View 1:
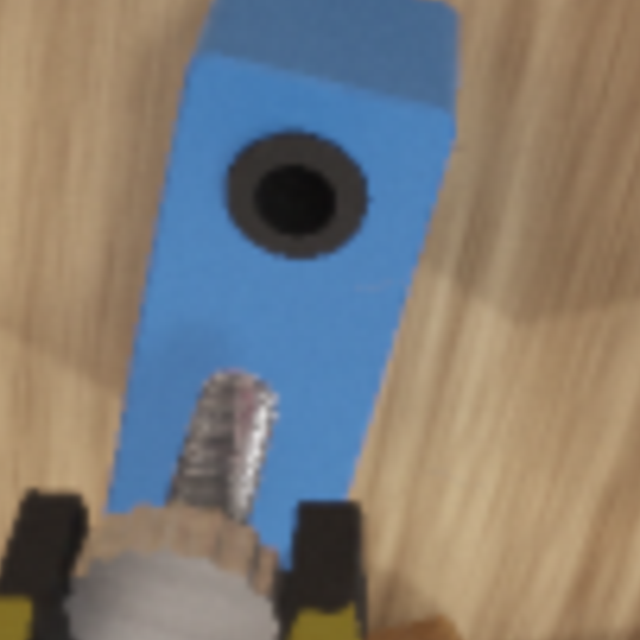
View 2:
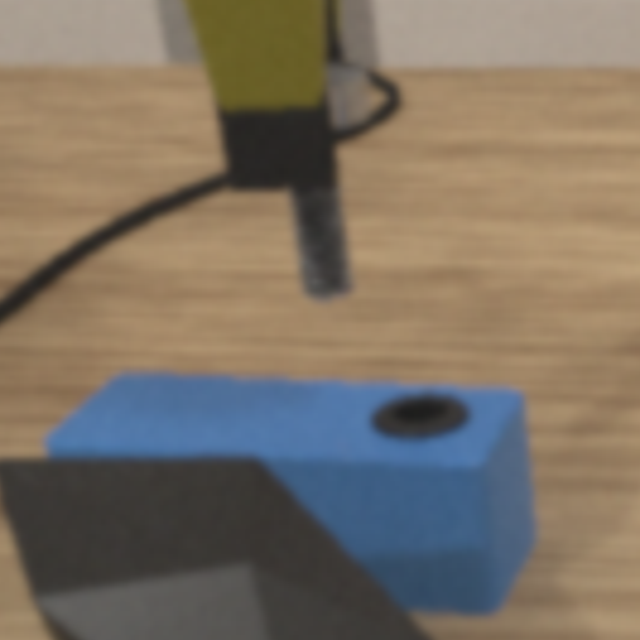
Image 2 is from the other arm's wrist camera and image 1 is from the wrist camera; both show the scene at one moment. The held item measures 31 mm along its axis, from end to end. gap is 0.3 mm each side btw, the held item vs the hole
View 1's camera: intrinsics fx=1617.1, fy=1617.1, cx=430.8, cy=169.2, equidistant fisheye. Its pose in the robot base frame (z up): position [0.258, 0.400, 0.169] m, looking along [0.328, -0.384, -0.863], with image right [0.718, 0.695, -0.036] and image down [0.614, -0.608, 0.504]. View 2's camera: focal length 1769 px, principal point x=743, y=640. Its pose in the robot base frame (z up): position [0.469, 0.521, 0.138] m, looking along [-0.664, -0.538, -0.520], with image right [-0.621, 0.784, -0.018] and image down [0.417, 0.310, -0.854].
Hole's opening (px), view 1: x=295, y=201
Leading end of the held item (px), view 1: x=238, y=399
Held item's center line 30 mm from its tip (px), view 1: x=176, y=620
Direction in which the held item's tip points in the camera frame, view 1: [0.08, -0.51, 0.86]
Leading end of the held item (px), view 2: x=328, y=292
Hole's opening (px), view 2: x=420, y=411
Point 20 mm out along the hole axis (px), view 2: x=404, y=287
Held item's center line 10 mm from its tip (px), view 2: x=319, y=226
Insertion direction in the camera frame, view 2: [0.02, 0.85, 0.52]
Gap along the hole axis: 18 mm
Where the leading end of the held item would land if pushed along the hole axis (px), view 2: x=345, y=405
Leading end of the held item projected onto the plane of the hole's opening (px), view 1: x=261, y=294
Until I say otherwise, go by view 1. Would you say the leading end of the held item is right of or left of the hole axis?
Left
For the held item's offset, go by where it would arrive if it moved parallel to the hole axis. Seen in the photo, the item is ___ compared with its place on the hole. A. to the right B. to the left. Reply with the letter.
B
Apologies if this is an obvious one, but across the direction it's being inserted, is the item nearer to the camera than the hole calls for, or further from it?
further
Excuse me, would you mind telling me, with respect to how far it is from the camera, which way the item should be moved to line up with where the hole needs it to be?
Nearer the camera
